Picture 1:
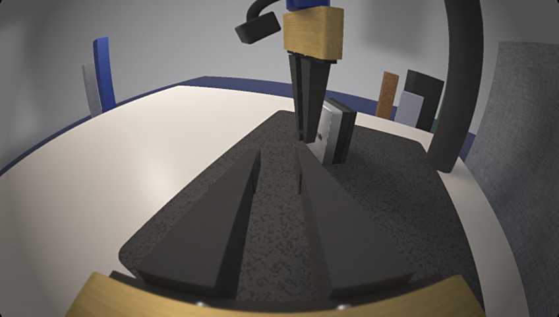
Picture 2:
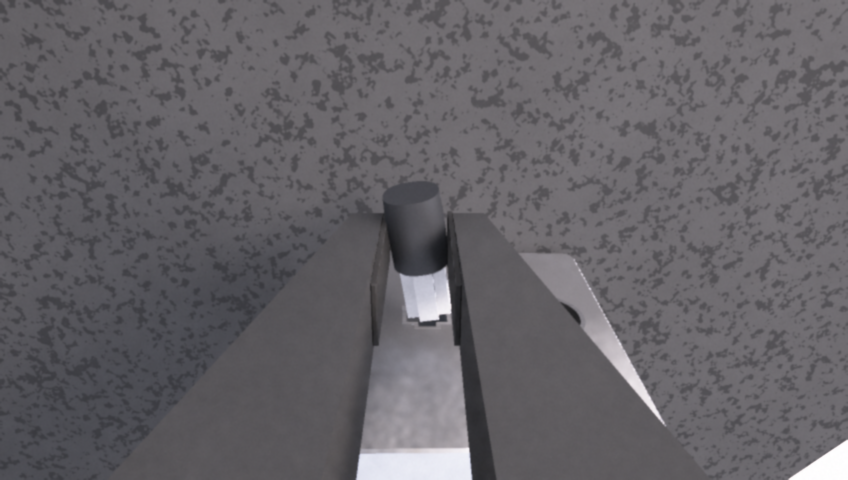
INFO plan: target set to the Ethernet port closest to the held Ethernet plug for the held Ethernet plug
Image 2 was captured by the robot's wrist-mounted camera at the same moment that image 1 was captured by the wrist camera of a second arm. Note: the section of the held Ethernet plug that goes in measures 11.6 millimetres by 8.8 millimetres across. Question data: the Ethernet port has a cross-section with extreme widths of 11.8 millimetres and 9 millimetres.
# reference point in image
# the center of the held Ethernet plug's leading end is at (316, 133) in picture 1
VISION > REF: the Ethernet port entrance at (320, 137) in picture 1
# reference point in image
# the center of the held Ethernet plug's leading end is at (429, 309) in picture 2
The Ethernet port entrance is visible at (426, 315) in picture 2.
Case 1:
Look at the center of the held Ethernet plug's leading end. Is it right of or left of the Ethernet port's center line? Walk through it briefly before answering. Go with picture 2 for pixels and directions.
Leading end at (429, 309), Ethernet port at (426, 315)
Gap along the axis ≈ 7.6 mm
Pushed straight in, it lands at (427, 331)
Its miss has a component of 2.6 px right
Scale that way ≈ 3.49 px/mm
Offset = 2.6 / 3.49 = 0.7 mm
Answer: right
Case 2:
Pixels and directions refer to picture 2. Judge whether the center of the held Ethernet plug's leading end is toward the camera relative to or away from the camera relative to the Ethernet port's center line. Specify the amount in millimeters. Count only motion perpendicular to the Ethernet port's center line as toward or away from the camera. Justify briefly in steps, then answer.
Picture 2: leading end at (429, 309), Ethernet port at (426, 315)
Picture 1: leading end at (316, 133), Ethernet port at (320, 137)
Let g be the gap along the axis, d the offset away from picture 2's camera, and s the offset to the right in picture 2
s ≈ 0.7 mm
In picture 2 it looks 1.7 mm out along the axis: 0.81 g + 0.58 d = 1.7
In picture 1 it looks -6.8 mm across the axis (down is positive): 0.84 d - 0.54 s = -6.8
Solving: g = 7.6 mm, d = -7.6 mm
Answer: 7.6 mm toward
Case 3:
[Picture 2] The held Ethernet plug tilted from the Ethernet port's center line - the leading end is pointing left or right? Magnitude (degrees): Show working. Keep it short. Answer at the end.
Leading end at (429, 309)
30 mm back along its center line: (413, 211)
If it were straight, that would be at (436, 210)
The difference has a component of 22.4 px left
At about 4.0 px/mm, that's 22.4 / 4.0 = 5.6 mm
Its tail end leans asin(5.6 / 30) = 11° that way, so its leading end points right
Answer: 11 degrees right
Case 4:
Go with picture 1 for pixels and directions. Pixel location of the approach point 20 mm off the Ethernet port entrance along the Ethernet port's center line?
(308, 137)
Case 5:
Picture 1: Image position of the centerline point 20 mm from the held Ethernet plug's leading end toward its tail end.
(305, 134)
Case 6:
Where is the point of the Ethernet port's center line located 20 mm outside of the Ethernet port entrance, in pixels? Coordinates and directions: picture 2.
(430, 255)
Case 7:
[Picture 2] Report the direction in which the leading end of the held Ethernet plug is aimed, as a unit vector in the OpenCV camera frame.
[0.14, 0.87, 0.47]
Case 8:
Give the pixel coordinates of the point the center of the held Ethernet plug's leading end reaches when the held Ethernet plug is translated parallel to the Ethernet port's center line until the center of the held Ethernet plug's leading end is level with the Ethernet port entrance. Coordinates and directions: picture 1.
(320, 132)
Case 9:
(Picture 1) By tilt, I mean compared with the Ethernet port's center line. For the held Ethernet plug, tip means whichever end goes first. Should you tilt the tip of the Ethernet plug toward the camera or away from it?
toward
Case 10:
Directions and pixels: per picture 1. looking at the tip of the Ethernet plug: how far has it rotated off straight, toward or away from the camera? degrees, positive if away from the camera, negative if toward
+9°
